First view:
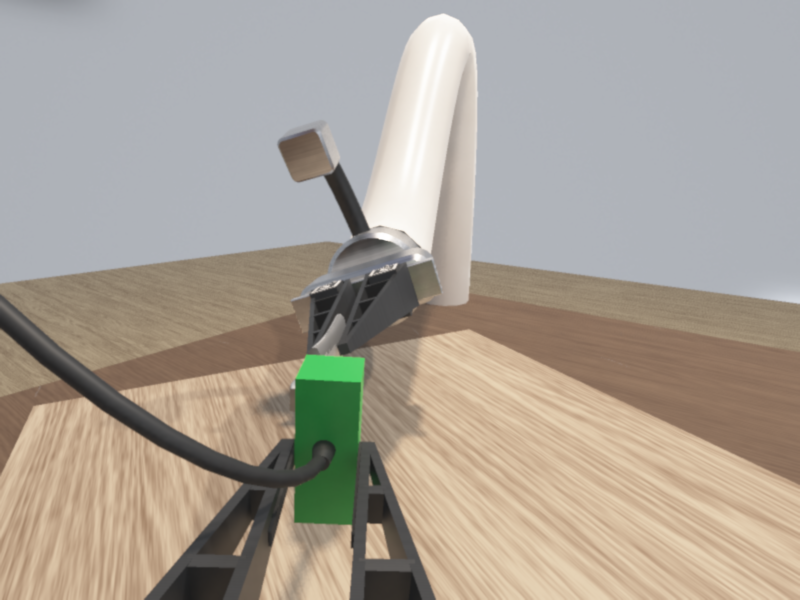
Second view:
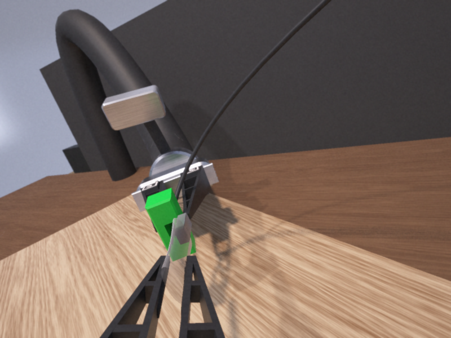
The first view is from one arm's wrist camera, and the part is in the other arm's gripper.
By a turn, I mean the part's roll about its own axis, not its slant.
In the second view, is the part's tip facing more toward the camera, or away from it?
away
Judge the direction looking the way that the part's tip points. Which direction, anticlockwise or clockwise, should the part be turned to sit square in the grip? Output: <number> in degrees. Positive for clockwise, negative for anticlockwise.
23
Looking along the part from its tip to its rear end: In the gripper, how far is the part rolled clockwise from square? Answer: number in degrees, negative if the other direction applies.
23
